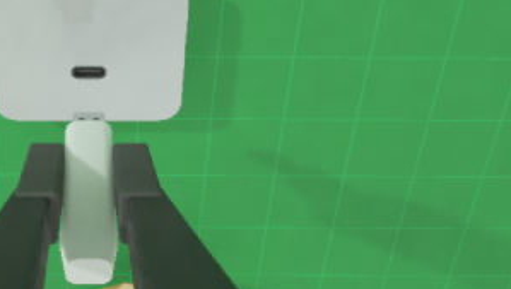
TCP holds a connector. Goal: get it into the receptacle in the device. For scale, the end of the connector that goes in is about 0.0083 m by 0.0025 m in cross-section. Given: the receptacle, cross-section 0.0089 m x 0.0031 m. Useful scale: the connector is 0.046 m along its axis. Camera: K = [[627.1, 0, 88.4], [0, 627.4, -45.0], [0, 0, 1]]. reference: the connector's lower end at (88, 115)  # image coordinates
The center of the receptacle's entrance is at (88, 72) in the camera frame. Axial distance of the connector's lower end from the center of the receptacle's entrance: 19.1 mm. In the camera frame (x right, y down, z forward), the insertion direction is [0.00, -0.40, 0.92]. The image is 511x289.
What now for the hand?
It's lined up and straight, so push it straight in.
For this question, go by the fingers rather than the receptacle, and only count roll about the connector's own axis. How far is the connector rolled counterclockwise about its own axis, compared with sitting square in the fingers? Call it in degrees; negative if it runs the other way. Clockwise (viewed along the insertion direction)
0
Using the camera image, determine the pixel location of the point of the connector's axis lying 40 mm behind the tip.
(88, 243)
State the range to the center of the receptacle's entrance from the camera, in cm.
18.1 cm
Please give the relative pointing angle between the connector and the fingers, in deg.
24°
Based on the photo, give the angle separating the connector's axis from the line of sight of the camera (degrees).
38°
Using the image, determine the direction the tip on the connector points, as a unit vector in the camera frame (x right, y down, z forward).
[0.00, -0.40, 0.92]
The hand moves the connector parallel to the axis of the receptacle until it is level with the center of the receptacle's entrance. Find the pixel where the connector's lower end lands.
(88, 72)
